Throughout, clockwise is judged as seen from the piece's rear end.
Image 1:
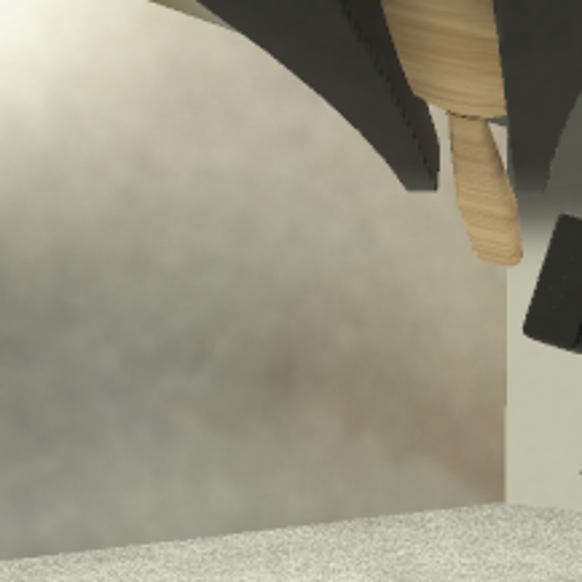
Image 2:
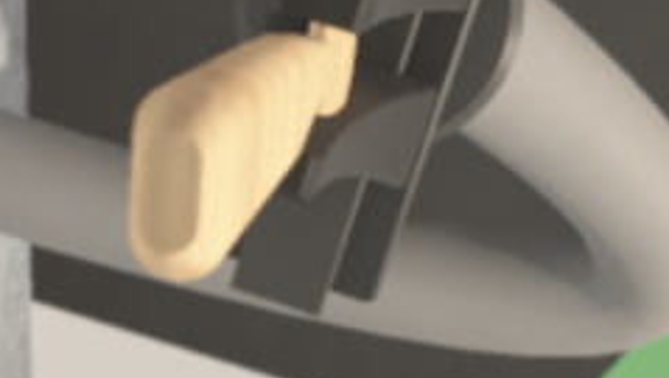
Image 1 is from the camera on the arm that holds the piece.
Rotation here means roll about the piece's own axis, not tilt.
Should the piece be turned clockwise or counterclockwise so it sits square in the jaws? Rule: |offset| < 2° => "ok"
Counterclockwise
